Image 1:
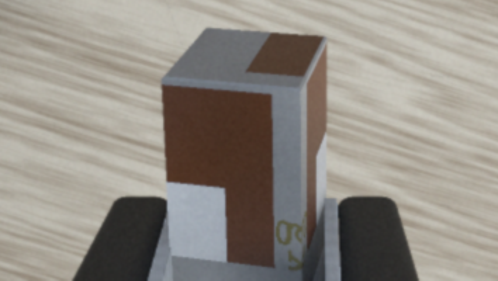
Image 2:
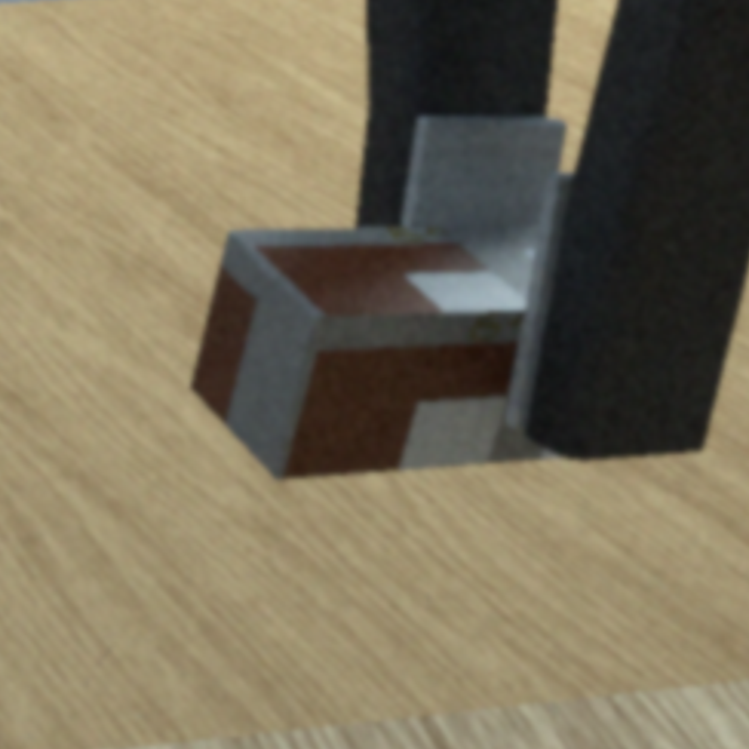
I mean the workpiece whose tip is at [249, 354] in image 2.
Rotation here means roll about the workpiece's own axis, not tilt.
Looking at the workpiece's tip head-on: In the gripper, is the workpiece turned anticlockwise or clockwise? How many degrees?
11° clockwise
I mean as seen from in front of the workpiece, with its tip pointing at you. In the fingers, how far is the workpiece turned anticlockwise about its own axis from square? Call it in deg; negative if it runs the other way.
-11
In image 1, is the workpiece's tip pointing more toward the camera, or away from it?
Toward
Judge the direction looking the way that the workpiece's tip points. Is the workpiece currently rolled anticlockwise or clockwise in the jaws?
Anticlockwise
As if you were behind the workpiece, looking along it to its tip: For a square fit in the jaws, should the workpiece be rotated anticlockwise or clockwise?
Clockwise
